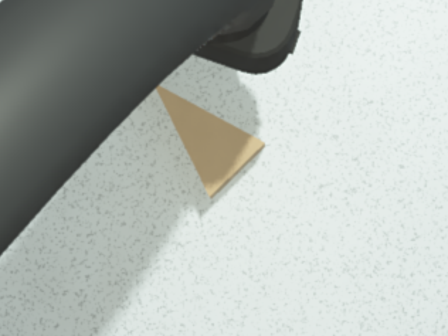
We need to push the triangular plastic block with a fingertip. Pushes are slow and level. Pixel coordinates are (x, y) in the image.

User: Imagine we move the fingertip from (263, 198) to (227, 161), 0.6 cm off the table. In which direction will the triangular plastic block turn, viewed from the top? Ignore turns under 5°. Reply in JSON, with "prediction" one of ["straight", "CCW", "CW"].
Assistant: {"prediction": "straight"}
